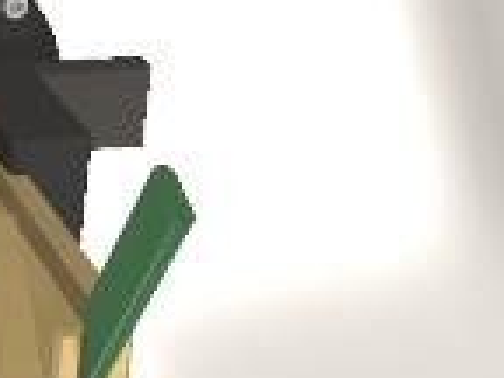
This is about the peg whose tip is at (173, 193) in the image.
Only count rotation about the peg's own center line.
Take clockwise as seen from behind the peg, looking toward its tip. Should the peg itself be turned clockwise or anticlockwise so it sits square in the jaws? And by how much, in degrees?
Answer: 0°

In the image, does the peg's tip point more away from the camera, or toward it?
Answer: toward
